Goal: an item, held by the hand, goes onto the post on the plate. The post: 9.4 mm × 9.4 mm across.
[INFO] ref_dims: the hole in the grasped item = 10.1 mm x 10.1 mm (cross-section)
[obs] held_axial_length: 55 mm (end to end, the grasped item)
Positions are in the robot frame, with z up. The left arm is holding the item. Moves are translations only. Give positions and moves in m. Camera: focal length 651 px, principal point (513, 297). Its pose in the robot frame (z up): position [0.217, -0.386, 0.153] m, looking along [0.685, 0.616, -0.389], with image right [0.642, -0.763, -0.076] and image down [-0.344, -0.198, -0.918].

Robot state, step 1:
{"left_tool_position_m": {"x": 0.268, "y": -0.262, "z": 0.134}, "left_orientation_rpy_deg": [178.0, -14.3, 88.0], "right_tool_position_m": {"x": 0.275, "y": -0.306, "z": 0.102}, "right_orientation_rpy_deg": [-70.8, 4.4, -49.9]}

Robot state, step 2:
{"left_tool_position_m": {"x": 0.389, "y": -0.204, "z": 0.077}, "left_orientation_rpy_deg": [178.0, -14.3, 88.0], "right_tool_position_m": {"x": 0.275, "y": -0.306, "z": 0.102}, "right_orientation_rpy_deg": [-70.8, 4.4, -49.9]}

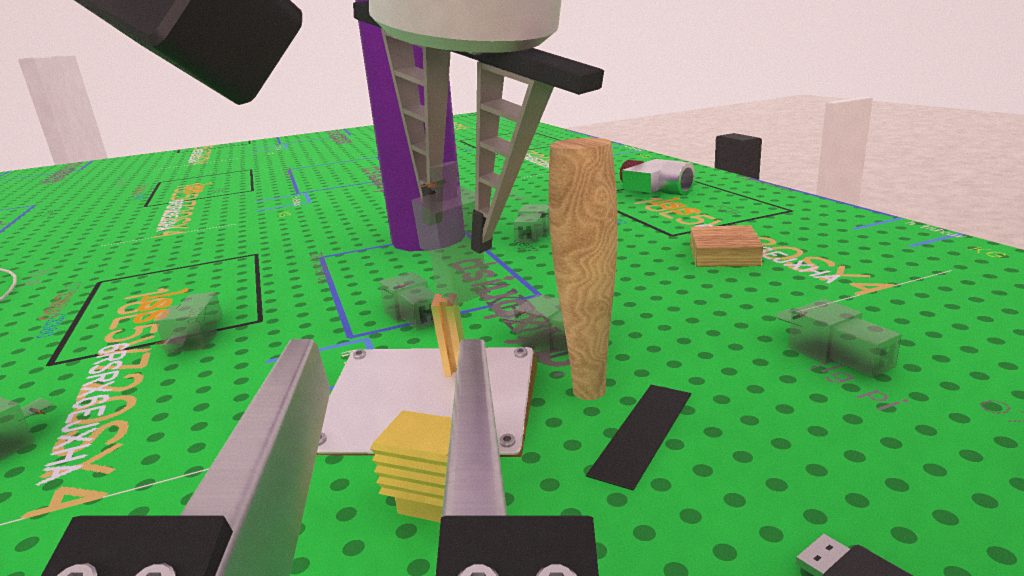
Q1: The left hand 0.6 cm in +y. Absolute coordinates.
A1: {"x": 0.389, "y": -0.198, "z": 0.077}
